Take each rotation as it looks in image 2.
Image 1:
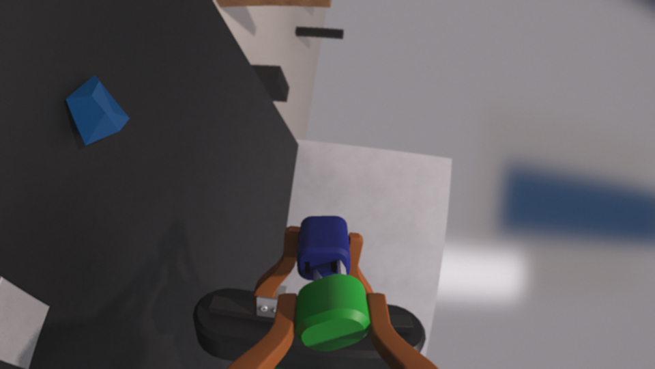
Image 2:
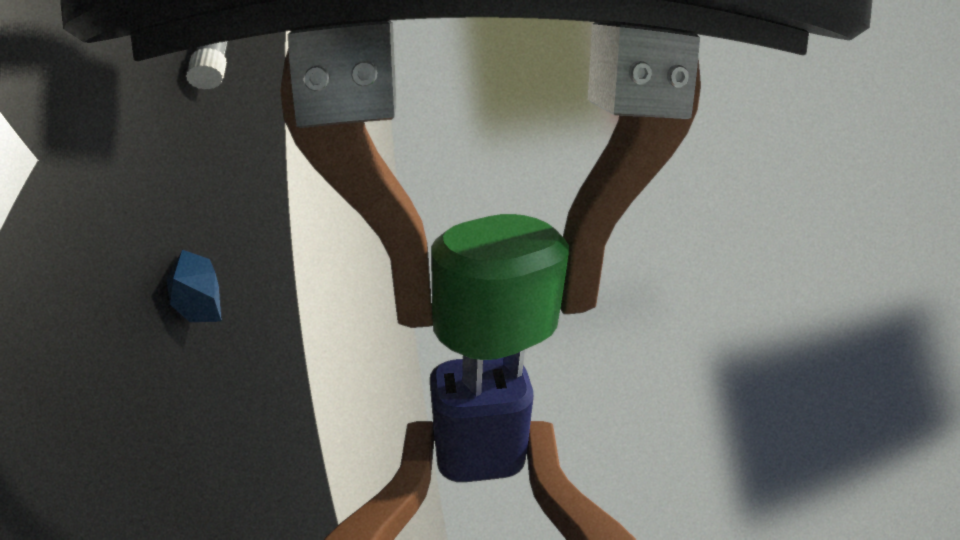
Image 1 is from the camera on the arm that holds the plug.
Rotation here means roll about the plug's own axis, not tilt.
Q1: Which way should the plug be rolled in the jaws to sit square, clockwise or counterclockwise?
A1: clockwise

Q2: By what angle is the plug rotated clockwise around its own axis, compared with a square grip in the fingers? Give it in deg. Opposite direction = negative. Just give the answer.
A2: -26

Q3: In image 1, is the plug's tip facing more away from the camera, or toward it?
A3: away
